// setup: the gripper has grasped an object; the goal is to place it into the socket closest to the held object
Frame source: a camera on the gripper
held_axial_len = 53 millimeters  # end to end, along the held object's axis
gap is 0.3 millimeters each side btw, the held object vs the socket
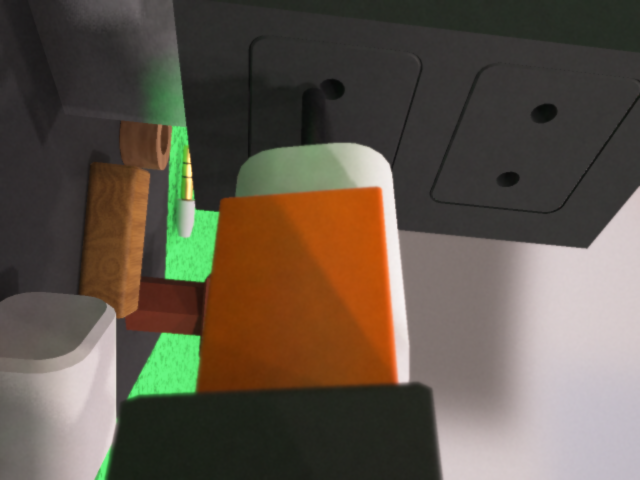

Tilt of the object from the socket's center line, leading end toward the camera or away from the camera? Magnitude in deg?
0°
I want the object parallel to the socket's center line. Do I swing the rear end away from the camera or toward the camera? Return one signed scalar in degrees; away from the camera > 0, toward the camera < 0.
0
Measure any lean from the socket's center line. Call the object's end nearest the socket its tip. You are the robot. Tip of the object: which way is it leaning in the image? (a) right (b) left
b
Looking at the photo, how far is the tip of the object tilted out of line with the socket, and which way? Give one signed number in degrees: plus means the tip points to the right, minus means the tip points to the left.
-2°
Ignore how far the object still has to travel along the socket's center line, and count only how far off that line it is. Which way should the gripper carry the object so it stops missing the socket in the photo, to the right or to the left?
It should carry it to the right.
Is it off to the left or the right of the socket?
left
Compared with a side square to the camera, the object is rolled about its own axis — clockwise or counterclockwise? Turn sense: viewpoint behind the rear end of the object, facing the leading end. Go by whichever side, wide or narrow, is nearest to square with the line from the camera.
Counterclockwise
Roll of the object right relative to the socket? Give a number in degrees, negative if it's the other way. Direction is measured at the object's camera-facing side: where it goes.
-13
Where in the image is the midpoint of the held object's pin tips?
[319, 132]
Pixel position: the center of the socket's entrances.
[325, 126]
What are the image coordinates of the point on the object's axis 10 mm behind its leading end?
[319, 169]
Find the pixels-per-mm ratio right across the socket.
4.9
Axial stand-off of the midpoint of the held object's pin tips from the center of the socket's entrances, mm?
2 mm
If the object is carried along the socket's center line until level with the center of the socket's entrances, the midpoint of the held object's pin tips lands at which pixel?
[320, 126]
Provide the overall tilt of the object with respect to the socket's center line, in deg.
3
